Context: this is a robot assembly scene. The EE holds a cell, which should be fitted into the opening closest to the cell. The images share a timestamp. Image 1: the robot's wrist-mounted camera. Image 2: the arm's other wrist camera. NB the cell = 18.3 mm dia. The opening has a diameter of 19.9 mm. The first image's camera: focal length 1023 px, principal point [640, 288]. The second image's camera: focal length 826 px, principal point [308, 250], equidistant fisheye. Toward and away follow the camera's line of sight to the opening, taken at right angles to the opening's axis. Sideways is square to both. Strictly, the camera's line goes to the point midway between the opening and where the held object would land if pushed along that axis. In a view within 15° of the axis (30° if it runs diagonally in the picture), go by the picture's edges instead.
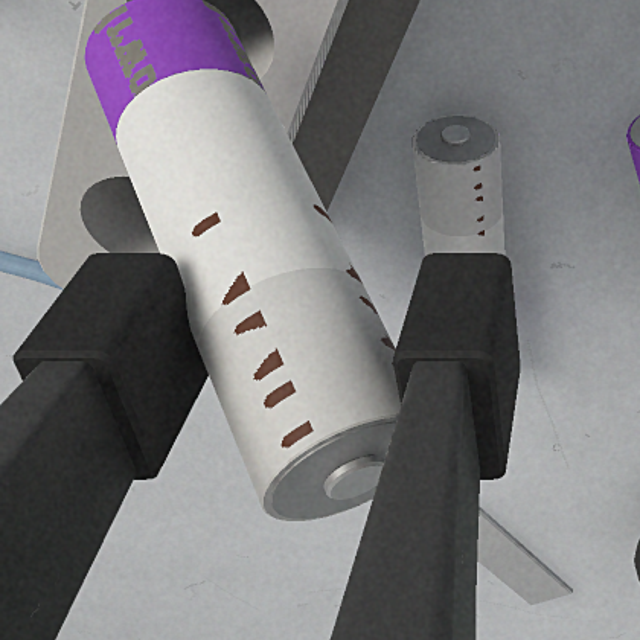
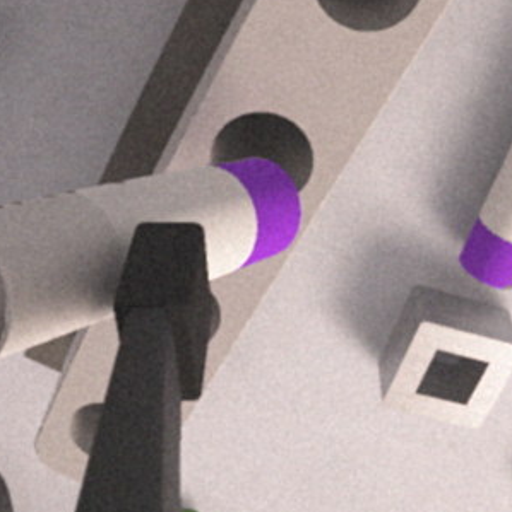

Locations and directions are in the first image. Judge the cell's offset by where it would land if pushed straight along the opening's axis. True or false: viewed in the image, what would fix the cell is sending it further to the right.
True
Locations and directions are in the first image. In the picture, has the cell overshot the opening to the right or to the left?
It has overshot to the left.
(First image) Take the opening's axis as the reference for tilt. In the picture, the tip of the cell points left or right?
left
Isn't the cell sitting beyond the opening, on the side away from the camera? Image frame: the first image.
No
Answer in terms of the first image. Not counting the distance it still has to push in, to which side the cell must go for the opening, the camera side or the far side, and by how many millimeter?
To the far side, 3.0 mm.
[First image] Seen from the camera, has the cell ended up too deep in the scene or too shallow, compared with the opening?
Too shallow
